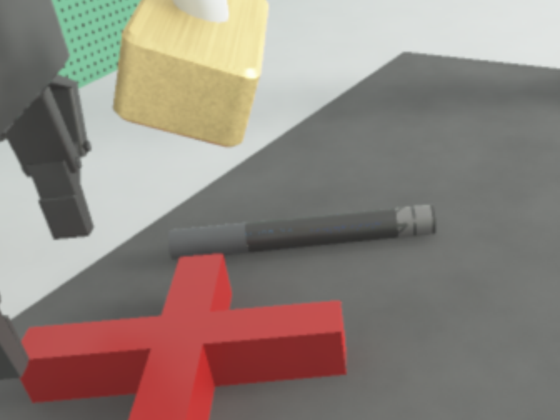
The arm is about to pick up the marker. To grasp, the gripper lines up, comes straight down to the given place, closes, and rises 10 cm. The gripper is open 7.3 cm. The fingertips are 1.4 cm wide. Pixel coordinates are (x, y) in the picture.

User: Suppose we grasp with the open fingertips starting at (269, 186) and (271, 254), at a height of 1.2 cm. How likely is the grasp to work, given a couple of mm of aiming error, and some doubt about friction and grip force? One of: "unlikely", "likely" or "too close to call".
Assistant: too close to call
